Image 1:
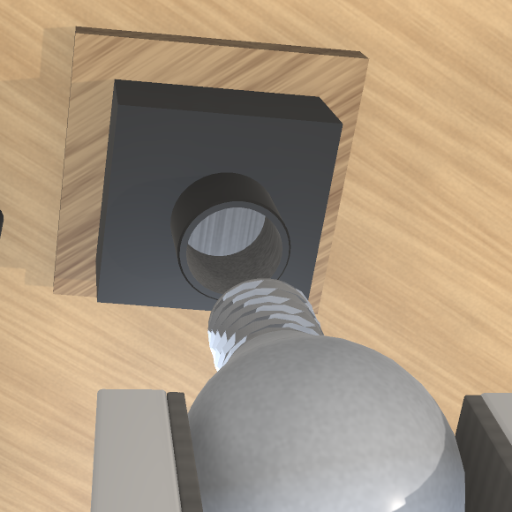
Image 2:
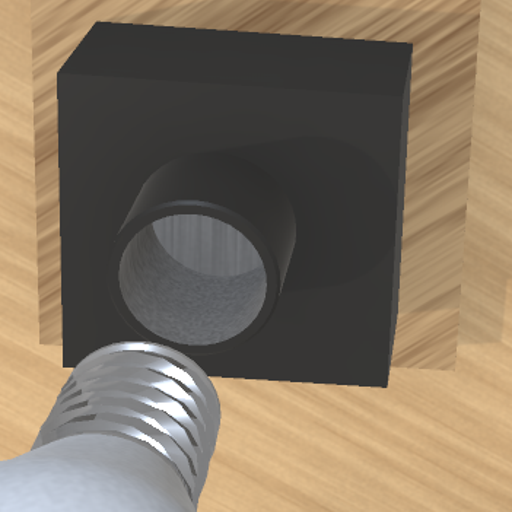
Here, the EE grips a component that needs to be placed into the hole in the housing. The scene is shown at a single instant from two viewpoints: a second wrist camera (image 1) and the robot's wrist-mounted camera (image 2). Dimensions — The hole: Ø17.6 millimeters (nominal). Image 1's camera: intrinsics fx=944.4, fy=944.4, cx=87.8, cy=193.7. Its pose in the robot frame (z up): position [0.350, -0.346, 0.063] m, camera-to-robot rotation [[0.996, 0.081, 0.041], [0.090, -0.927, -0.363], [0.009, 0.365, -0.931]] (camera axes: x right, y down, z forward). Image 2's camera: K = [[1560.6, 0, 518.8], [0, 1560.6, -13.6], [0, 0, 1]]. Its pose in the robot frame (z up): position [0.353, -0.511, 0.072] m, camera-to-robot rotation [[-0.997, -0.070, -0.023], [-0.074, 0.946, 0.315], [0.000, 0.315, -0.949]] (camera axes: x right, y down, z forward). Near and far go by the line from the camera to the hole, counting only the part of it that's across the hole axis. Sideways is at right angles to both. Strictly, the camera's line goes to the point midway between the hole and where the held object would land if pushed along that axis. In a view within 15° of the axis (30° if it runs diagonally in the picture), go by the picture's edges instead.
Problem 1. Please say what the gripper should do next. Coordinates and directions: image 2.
It's lined up and straight, so slide it straight in.

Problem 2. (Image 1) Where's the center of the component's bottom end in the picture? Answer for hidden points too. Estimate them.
(259, 323)

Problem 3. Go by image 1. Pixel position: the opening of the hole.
(234, 252)

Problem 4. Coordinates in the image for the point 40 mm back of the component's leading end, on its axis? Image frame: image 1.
(320, 491)

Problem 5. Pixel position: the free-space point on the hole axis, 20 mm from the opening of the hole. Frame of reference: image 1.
(253, 303)

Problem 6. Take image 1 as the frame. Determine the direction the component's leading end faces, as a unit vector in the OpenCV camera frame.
[-0.01, -0.37, 0.93]

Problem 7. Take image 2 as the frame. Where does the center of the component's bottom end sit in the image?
(142, 407)

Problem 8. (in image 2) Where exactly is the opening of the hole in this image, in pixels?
(192, 280)

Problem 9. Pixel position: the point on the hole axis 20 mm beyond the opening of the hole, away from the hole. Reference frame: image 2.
(155, 372)

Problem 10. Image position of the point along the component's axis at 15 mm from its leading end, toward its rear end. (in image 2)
(105, 498)

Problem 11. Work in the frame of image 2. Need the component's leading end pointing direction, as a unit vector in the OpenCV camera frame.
[0.00, -0.31, 0.95]

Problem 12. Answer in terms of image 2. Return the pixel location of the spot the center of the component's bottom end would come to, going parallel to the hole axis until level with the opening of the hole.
(193, 280)

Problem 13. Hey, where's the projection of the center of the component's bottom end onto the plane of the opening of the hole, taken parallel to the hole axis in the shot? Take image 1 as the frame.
(233, 252)
